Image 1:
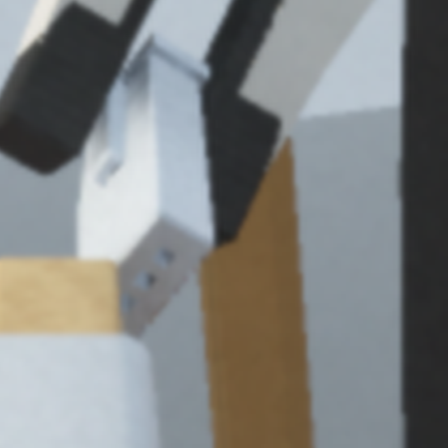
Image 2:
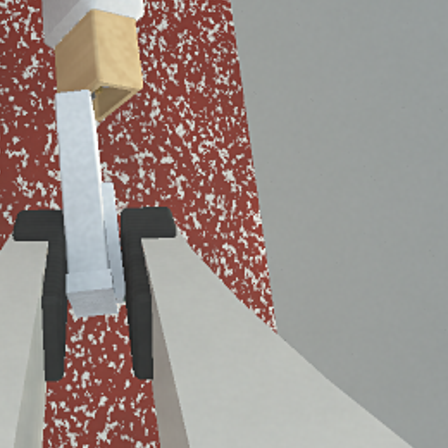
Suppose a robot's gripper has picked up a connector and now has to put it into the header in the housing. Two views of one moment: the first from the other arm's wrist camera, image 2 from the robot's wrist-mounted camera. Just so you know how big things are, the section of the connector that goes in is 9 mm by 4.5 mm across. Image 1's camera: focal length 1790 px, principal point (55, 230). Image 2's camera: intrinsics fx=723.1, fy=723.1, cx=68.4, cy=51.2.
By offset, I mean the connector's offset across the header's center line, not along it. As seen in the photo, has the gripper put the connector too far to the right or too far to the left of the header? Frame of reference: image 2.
It has put it too far to the left.

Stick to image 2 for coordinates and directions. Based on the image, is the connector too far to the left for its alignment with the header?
Yes

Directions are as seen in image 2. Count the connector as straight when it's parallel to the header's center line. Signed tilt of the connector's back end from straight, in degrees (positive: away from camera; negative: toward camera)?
-4°

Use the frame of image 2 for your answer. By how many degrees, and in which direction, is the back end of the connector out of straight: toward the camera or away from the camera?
4°, toward the camera

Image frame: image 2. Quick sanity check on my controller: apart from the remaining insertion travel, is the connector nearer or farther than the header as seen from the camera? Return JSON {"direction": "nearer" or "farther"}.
{"direction": "nearer"}

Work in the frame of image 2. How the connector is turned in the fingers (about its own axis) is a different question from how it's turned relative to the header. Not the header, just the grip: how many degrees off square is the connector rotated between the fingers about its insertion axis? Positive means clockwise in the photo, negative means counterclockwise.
-4°

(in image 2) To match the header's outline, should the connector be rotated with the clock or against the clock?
with

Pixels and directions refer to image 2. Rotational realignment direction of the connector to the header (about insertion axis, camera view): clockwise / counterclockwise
clockwise
